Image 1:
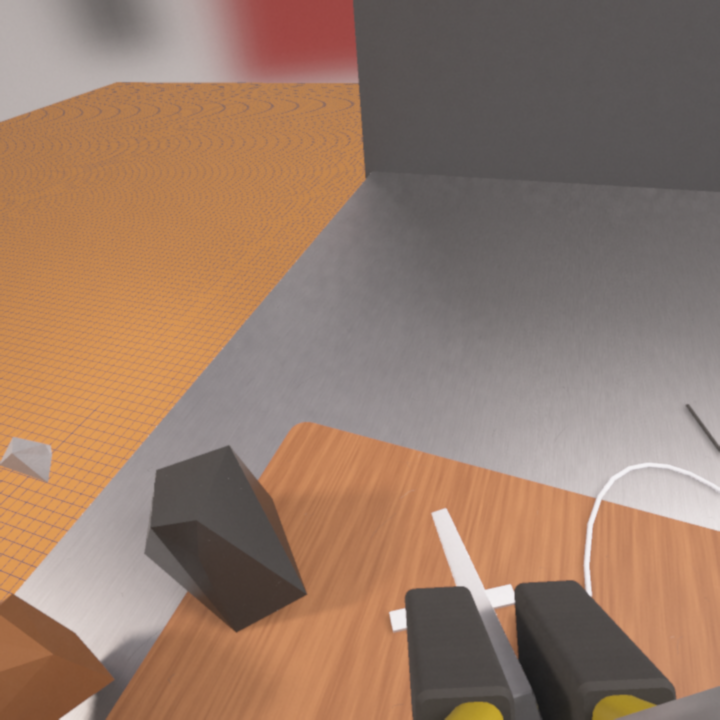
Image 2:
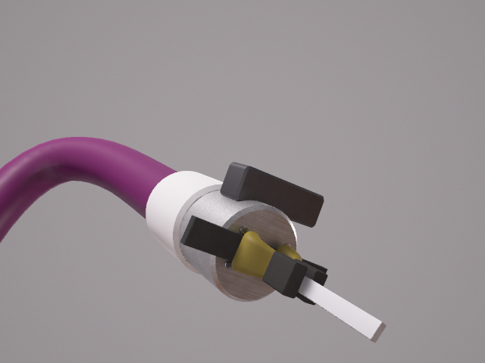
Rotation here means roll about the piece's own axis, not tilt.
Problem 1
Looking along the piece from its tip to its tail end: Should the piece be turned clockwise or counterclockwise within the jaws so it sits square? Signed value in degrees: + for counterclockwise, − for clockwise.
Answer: 15

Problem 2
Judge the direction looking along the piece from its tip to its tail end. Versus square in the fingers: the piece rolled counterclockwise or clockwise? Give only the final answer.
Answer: Clockwise
